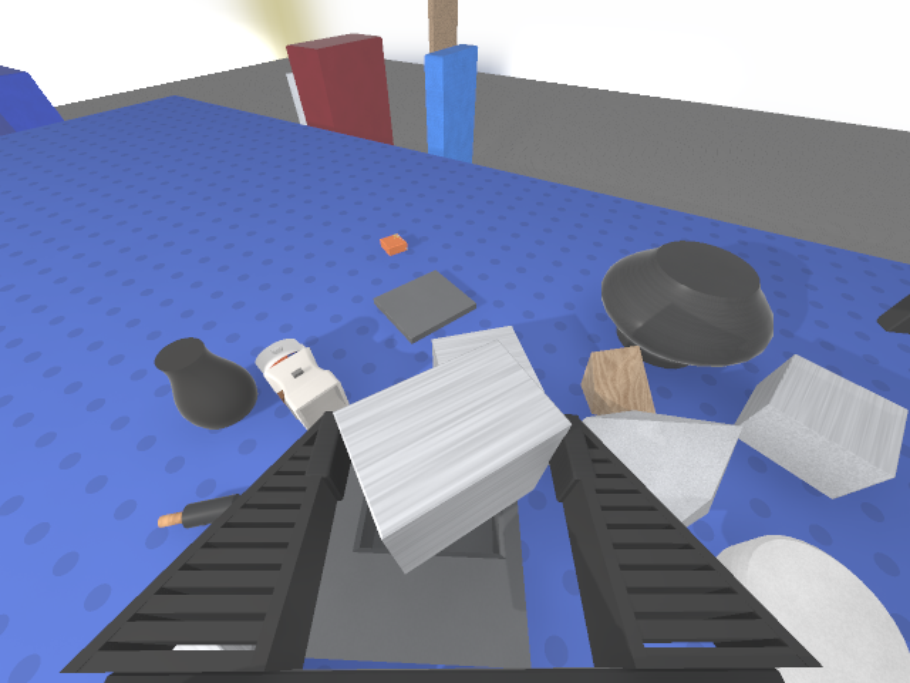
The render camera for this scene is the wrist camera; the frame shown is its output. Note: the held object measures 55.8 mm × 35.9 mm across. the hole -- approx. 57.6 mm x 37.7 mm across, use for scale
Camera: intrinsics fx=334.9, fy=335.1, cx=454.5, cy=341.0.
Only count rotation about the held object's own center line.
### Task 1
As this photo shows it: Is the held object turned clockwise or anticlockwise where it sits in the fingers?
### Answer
Anticlockwise
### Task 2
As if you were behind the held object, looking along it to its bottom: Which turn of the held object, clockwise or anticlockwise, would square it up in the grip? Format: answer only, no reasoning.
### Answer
Clockwise
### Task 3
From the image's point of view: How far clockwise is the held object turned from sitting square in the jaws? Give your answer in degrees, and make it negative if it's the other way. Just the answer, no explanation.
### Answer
-30
